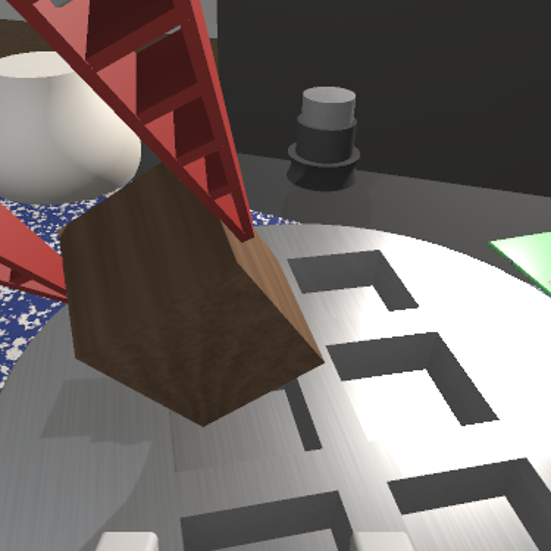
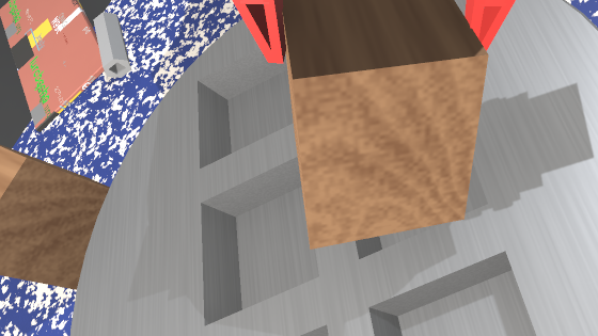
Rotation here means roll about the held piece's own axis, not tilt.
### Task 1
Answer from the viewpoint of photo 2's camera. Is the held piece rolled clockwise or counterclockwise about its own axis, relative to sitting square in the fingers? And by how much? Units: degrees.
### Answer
counterclockwise, 12°

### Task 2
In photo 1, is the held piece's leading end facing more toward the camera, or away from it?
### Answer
away
